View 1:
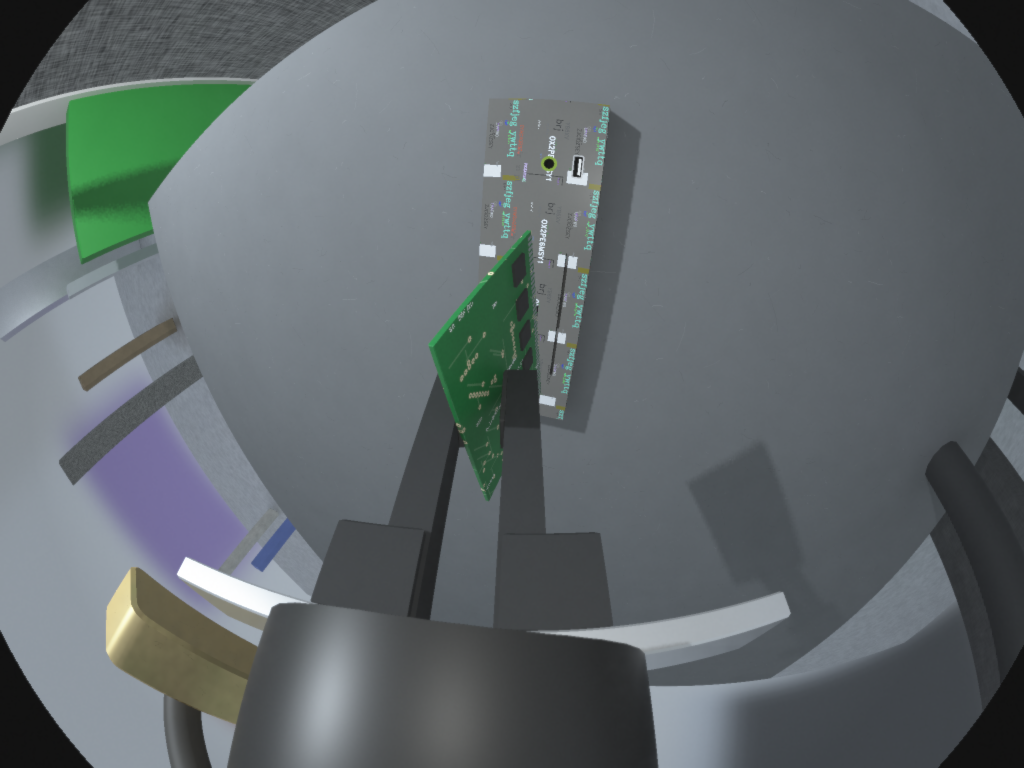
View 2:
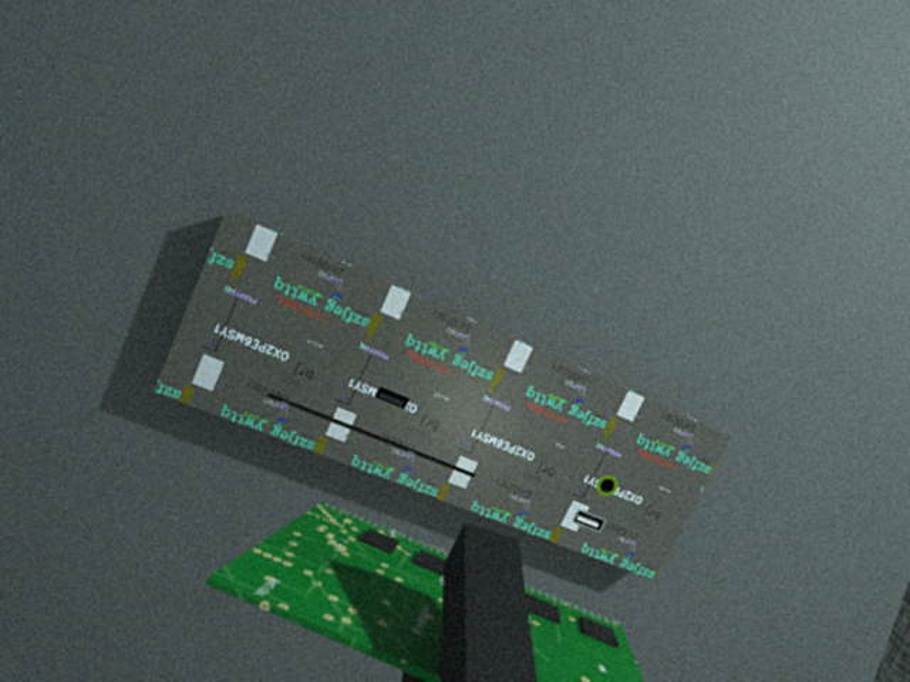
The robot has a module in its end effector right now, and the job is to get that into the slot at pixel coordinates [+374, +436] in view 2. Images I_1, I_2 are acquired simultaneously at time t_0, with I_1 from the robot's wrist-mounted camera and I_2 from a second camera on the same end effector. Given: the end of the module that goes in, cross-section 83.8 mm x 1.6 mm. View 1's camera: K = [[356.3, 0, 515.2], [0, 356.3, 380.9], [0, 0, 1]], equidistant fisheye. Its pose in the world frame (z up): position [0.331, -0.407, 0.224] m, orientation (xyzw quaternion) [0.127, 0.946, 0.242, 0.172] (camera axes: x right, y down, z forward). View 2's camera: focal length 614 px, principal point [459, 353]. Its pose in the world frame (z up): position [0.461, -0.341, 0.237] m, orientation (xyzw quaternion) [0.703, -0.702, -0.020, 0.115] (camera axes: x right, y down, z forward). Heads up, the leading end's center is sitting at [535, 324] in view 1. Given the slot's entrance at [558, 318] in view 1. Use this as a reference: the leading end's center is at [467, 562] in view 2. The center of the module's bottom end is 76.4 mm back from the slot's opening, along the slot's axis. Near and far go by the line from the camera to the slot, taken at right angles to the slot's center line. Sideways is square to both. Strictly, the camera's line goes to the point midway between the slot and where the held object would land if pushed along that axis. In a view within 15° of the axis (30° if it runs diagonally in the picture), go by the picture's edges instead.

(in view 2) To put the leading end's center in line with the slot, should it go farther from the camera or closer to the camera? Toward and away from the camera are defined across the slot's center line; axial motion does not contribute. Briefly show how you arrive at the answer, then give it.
View 2: leading end at [467, 562], slot at [374, 436]
View 1: leading end at [535, 324], slot at [558, 318]
Let g be the gap along the axis, d the offset away from view 2's camera, and s the offset to the right in view 2
s ≈ 22.6 mm
In view 2 it looks 33.4 mm out along the axis: 0.32 g + 0.94 d - 0.14 s = 33.4
In view 1 it looks 6.1 mm out along the axis: 0.38 g - 0.68 d - 0.63 s = 6.1
Solving: g = 76.5 mm, d = 12.8 mm
So: Closer

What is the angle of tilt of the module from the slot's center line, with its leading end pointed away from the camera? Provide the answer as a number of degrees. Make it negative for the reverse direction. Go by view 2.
15

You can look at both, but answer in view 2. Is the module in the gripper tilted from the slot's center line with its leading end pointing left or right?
Right

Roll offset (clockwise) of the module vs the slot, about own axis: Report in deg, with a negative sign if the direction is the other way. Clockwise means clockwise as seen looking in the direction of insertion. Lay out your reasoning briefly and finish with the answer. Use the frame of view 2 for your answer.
Across its leading end, its midline runs from [329, 506] to [611, 622]
Matched to the slot, that would run from [333, 496] to [607, 632]
So it's rolled about 4° counterclockwise
So: -4
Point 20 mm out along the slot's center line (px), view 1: [553, 330]
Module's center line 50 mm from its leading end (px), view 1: [483, 416]
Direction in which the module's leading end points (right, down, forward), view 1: [0.38, -0.70, 0.60]
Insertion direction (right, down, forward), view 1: [0.26, -0.50, 0.82]
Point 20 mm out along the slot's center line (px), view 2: [374, 455]
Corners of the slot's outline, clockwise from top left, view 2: [272, 394], [471, 472], [469, 476], [270, 398]
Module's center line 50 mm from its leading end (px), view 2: [444, 646]
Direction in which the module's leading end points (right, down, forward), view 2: [0.10, 0.03, 0.99]
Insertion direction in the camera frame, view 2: [-0.13, -0.19, 0.97]
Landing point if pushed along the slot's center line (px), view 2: [438, 459]
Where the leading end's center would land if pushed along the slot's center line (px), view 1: [562, 278]
